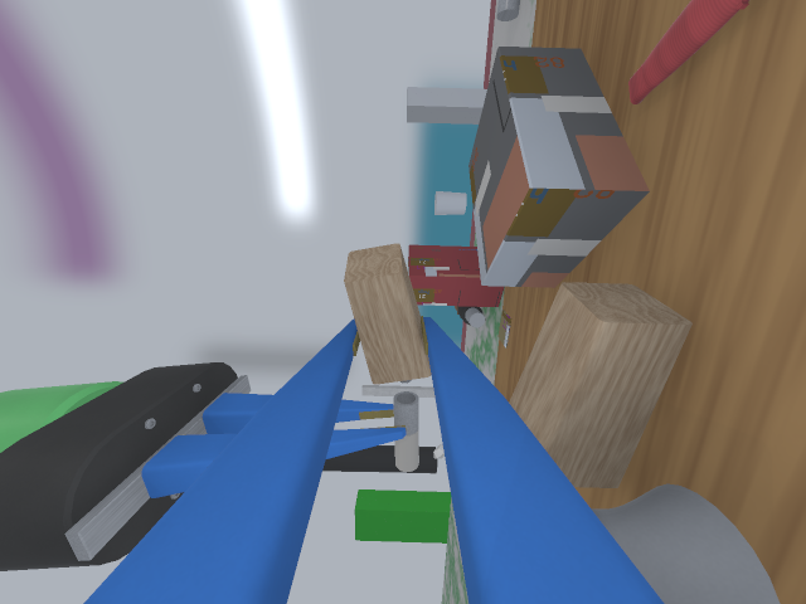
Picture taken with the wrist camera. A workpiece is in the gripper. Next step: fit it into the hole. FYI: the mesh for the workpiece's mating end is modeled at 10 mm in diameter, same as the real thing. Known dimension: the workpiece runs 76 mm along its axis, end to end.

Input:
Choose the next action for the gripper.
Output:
Tilt the workpiece's back end 9 degrees right and 27 degrees to the far side, pivoting on its tip. Shift the workpiece 1.6 mm to the near side. Then guide it straight in.
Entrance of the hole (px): (406, 398)
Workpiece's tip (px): (405, 375)
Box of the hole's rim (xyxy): [396, 393, 415, 404]
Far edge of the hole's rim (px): (406, 393)
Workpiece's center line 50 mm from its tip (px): (387, 311)
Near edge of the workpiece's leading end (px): (406, 383)
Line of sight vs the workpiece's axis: 35 degrees
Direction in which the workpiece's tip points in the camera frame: [0.17, 0.73, 0.66]
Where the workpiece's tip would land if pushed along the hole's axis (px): (406, 396)
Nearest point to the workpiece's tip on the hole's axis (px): (405, 377)
